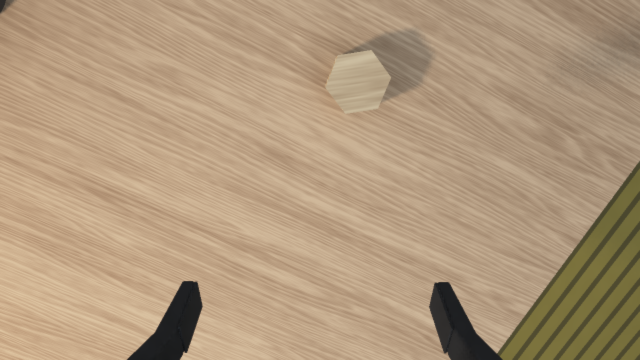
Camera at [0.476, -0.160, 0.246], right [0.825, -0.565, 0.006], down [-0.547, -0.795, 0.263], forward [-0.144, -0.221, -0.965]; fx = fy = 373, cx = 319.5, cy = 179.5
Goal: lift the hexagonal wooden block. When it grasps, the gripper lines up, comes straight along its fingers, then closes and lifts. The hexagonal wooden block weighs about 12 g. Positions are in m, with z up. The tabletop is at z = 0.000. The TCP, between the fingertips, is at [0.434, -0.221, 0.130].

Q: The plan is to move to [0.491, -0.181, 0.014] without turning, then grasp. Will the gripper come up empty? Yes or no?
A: No

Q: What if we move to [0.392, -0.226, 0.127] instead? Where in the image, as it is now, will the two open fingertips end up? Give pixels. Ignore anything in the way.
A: [125, 356] and [341, 357]

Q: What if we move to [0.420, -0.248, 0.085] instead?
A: [241, 297] and [408, 298]

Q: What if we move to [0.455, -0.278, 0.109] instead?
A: [336, 338] and [524, 338]
